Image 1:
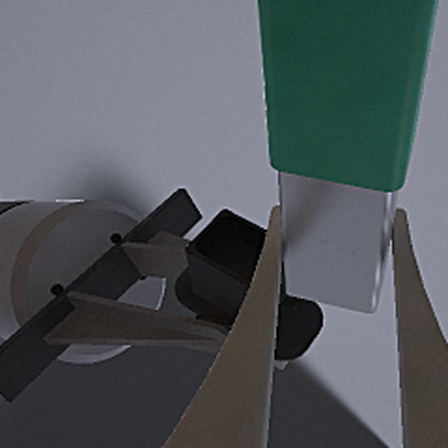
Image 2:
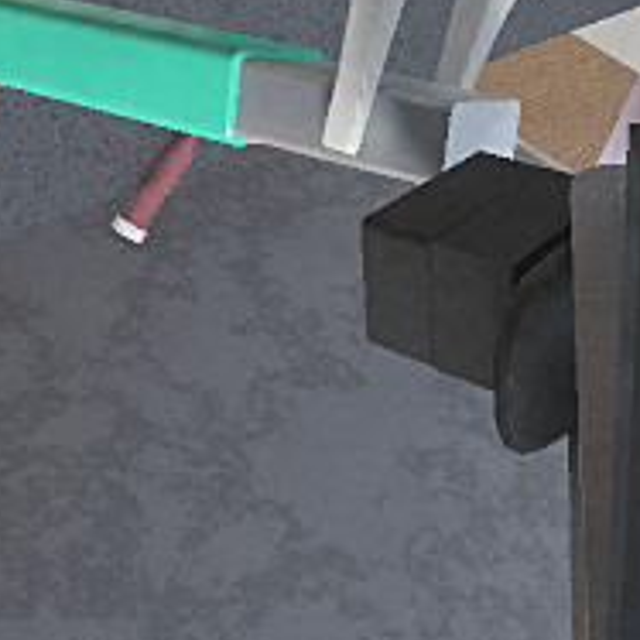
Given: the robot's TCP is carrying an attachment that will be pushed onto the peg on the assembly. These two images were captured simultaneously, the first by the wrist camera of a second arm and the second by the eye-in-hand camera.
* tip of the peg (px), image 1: (335, 281)
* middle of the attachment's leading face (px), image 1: (243, 248)
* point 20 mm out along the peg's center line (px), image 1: (333, 322)
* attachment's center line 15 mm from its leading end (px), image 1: (245, 277)
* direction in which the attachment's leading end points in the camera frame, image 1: [0.05, -0.64, -0.77]
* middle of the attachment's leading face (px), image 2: (426, 243)
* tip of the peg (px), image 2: (483, 143)
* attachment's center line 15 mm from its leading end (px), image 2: (513, 270)
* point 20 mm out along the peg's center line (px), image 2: (588, 167)
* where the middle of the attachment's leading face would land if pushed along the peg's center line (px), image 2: (372, 227)
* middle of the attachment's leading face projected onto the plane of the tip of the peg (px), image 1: (240, 227)

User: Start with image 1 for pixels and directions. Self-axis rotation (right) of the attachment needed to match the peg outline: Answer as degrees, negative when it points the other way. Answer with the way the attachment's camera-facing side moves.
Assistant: 16

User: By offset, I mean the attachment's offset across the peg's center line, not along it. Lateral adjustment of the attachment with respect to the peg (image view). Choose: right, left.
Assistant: Right

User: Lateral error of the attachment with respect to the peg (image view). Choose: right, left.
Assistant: Left

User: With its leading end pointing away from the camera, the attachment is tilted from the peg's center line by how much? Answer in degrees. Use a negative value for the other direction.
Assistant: -2

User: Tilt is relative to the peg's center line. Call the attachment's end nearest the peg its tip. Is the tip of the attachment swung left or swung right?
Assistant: It's swung right.

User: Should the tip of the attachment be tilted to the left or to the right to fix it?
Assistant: The tip should be tilted to the left.

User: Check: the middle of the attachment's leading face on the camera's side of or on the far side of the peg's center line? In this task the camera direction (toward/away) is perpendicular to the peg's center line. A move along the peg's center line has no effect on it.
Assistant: far side

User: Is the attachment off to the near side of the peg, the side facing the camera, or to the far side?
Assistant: far

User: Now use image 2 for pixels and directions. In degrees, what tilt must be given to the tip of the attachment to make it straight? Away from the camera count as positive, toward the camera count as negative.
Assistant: -2°

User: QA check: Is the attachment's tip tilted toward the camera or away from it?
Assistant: The tip is tilted 2° away from the camera.

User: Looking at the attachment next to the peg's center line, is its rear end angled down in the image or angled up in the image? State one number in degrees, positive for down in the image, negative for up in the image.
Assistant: 1
